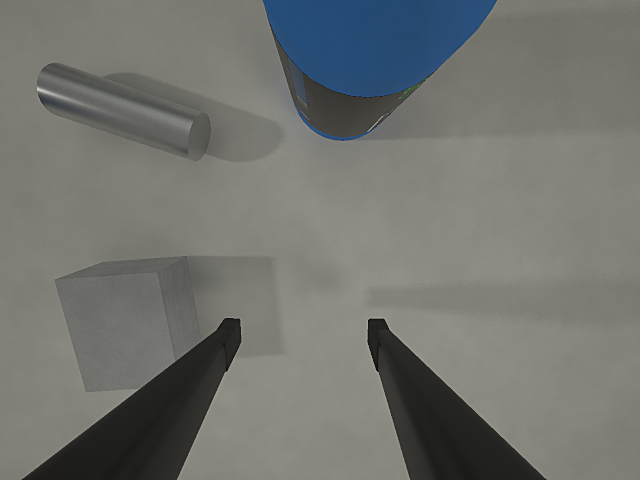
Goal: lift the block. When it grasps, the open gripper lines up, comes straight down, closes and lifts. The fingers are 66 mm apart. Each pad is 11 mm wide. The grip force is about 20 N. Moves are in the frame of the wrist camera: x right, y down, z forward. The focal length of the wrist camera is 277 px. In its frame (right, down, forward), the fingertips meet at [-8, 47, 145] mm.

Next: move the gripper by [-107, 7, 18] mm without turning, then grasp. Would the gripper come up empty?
No

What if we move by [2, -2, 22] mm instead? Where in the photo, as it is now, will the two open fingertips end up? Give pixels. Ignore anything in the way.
[254, 314] and [364, 314]

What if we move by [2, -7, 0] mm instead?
[245, 317] and [371, 317]
